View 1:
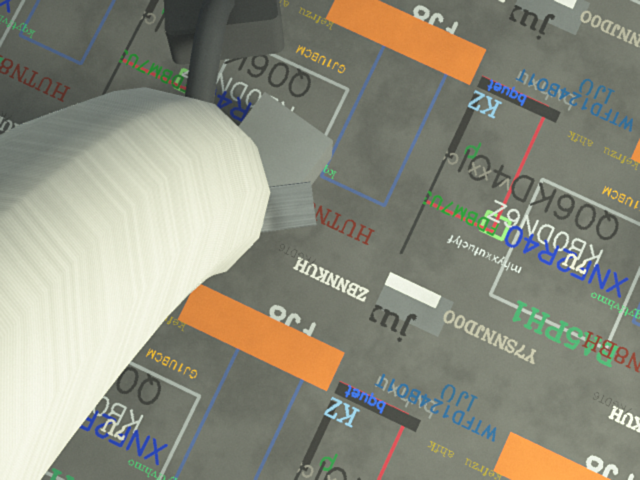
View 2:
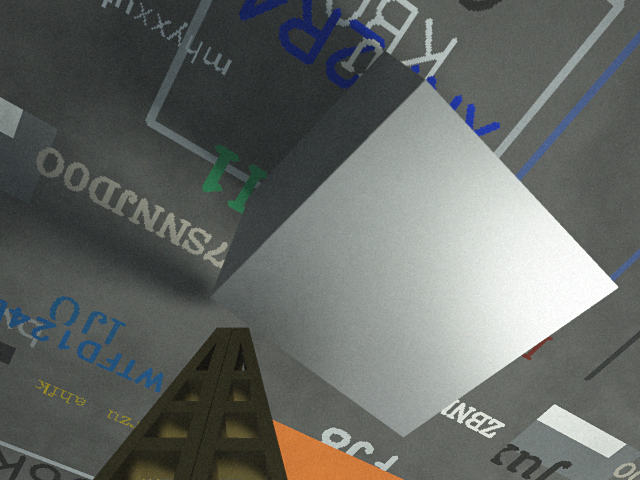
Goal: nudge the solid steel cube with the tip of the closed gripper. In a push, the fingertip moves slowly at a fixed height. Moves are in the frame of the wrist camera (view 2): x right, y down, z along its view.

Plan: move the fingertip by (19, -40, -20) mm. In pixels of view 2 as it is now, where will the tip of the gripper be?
(297, 186)

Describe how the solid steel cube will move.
It slides, and turns clockwise by about 25° (seen from above).
